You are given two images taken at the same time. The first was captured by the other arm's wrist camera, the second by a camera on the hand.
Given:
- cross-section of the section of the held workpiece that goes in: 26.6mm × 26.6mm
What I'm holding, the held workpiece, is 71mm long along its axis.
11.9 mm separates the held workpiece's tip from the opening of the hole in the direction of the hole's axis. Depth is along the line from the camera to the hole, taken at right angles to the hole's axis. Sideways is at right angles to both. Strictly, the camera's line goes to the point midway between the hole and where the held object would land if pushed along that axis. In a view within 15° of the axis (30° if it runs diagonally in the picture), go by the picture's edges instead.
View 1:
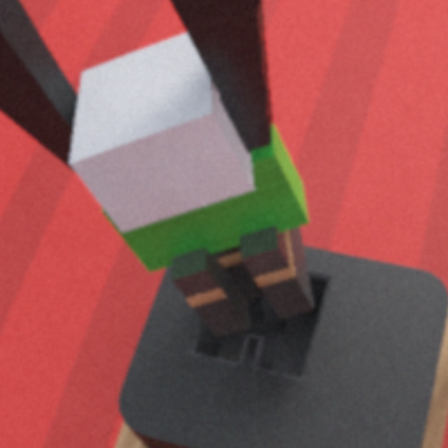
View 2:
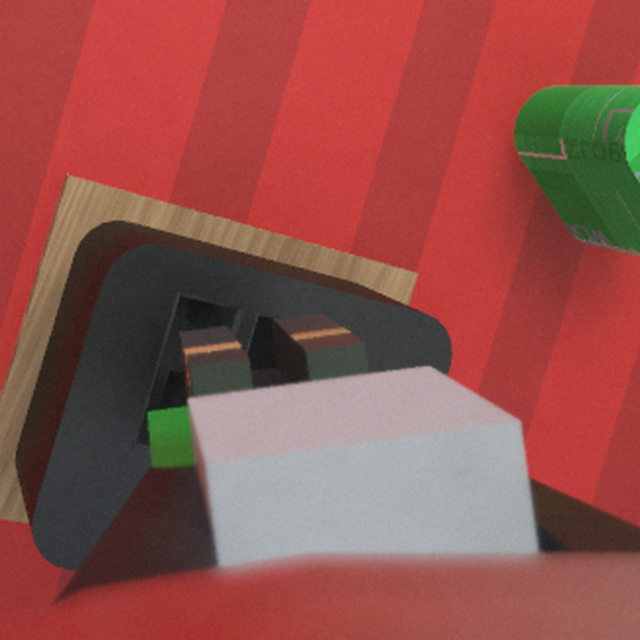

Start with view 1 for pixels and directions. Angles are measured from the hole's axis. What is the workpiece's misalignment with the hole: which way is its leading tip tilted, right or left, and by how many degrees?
Right, 13 degrees

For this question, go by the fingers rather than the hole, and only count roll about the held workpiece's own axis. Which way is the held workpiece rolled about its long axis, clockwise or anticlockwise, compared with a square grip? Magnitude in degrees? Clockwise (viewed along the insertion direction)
Anticlockwise, 8°

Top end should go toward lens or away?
toward

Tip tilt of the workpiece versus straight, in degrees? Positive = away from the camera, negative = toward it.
-10°

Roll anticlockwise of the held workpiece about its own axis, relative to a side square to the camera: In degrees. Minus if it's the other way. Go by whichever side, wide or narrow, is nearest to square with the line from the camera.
-21

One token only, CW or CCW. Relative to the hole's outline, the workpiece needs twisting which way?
CW

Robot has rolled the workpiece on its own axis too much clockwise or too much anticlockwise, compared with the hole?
anticlockwise

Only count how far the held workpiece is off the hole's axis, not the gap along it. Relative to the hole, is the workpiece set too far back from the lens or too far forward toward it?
Too far back from the lens, 2.9 mm.

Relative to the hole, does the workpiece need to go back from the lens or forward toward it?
Forward toward the lens, 2.9 mm.

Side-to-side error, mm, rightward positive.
1.6 mm

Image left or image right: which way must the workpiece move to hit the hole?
Image left
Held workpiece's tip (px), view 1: (261, 284)
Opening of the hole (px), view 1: (261, 314)
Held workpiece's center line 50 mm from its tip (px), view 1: (182, 159)
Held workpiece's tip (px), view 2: (258, 392)
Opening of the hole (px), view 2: (228, 386)
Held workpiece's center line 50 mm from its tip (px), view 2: (326, 502)
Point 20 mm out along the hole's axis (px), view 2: (271, 427)
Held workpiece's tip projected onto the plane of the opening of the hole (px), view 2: (233, 370)
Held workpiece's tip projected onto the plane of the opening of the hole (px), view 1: (265, 304)
